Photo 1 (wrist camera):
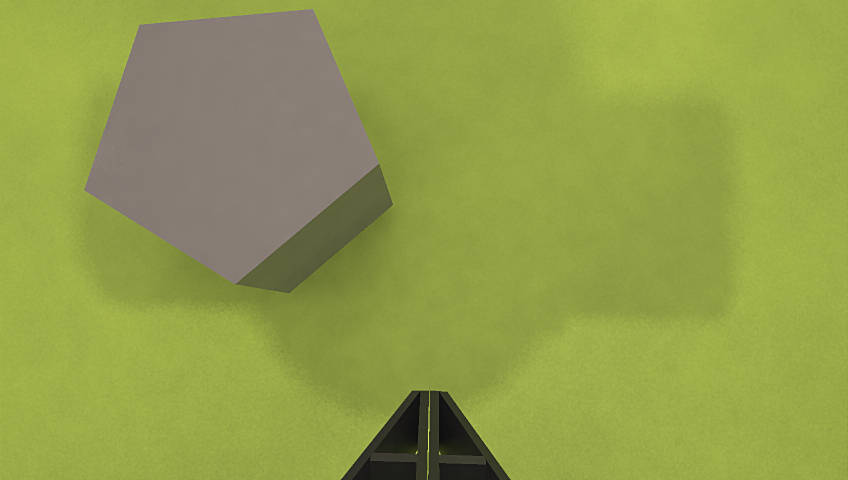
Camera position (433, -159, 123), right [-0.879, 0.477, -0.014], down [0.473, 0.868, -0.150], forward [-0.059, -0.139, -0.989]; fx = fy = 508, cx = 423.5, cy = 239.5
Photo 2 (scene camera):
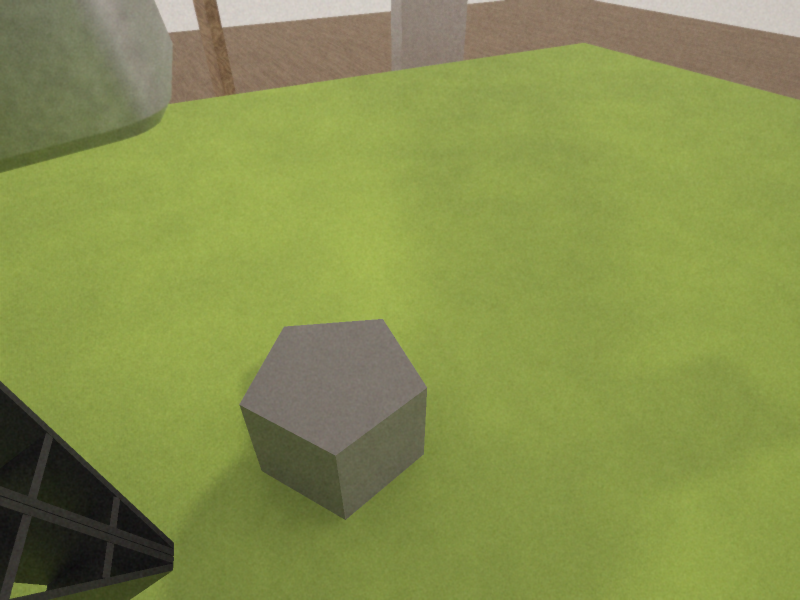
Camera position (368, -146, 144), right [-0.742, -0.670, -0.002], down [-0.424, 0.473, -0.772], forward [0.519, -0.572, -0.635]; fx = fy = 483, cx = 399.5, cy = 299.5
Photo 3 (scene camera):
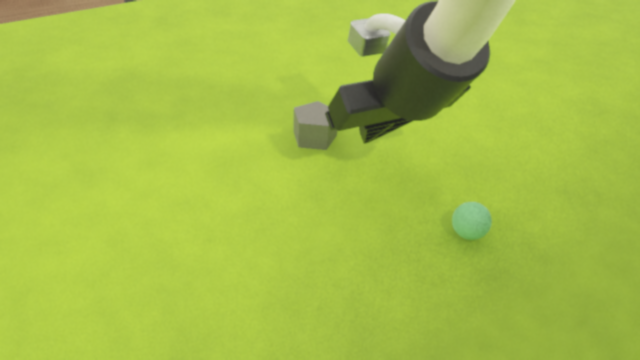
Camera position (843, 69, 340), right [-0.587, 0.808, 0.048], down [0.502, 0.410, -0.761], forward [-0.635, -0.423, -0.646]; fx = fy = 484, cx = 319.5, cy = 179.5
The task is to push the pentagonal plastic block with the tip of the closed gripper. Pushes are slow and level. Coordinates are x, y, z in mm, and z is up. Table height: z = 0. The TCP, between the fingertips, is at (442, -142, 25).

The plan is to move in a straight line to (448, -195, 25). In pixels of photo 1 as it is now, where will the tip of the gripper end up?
(277, 190)

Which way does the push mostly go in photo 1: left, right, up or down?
up

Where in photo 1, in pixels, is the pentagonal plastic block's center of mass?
(260, 159)

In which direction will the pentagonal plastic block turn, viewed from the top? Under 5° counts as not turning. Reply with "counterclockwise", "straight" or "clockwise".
straight

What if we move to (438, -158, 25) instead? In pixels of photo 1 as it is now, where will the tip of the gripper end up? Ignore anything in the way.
(409, 335)
